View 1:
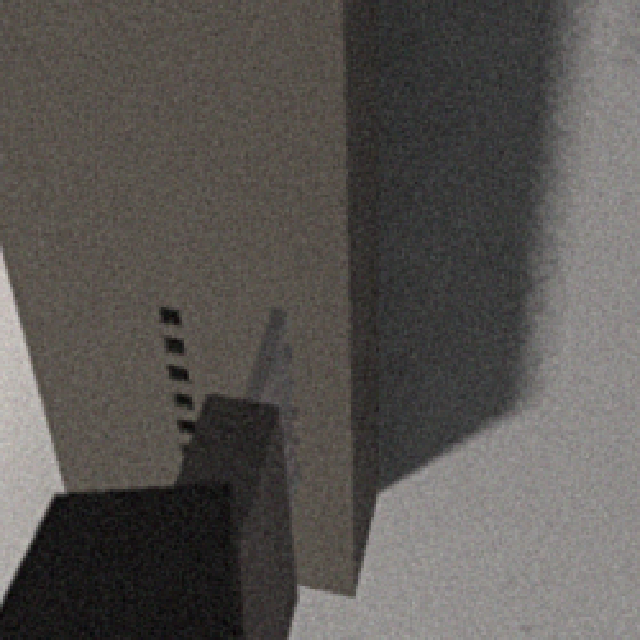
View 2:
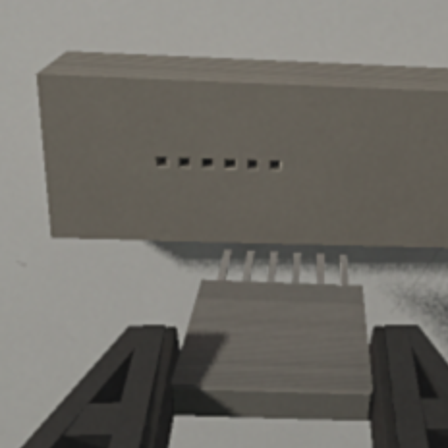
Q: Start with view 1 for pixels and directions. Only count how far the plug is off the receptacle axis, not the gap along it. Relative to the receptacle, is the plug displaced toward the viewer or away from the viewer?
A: Toward the viewer

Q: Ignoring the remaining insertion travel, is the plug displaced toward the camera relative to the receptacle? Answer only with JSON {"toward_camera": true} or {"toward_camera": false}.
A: {"toward_camera": true}

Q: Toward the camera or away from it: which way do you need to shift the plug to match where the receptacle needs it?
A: Away

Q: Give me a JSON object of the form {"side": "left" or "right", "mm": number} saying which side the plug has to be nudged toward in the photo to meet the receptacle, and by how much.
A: {"side": "left", "mm": 8}

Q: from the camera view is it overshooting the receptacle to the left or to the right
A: to the right

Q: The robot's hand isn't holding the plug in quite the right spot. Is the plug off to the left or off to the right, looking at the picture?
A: It's off to the right.
